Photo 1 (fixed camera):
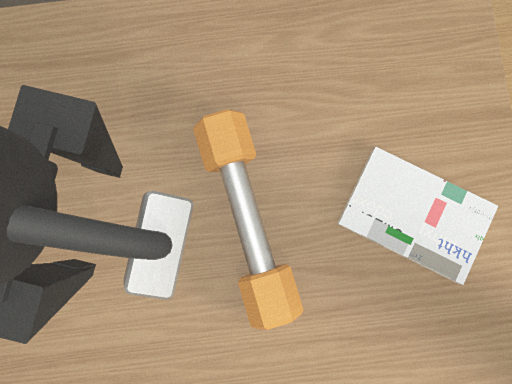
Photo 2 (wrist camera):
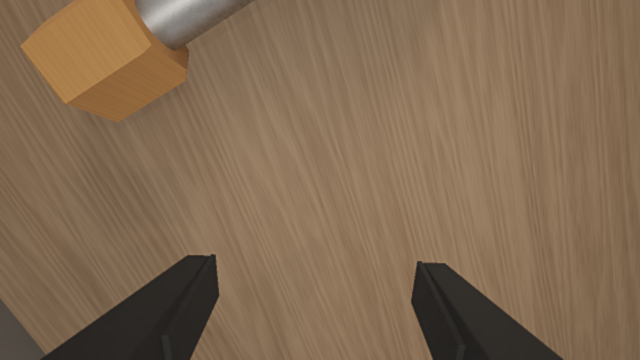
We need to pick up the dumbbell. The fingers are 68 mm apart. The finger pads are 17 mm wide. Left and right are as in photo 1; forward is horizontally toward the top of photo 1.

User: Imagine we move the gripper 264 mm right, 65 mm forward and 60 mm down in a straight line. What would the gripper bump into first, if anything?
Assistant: Nothing
